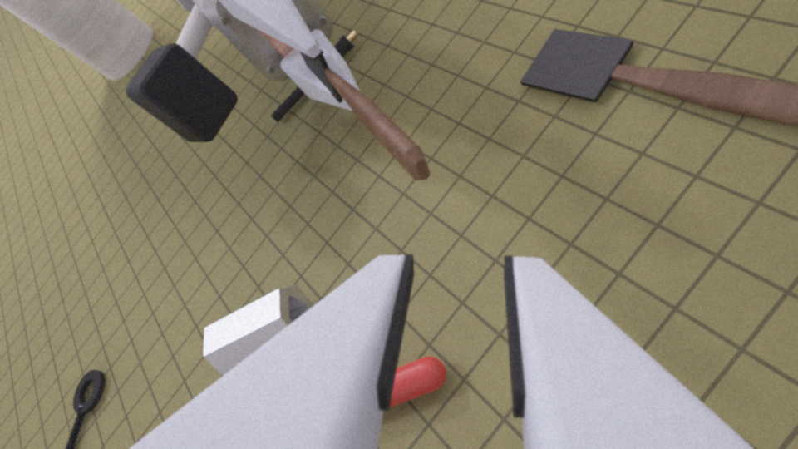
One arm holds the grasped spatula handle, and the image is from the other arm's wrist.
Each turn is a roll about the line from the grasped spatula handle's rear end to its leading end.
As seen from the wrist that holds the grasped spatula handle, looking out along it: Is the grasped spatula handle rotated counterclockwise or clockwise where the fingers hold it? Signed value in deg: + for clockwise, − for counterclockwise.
-14
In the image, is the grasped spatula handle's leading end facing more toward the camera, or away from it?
toward
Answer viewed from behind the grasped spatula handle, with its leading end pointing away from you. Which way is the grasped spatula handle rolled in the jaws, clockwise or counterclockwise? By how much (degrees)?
counterclockwise, 14°
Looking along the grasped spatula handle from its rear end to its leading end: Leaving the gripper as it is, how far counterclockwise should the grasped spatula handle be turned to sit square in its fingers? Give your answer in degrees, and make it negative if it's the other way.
-14
